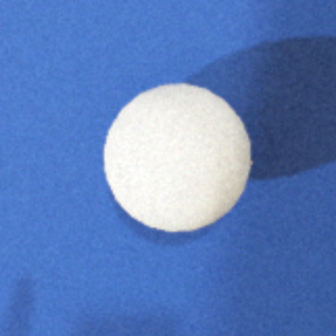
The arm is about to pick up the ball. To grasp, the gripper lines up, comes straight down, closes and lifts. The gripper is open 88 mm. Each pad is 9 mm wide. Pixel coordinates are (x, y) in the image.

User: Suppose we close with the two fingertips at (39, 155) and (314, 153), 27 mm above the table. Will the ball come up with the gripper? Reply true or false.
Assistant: true
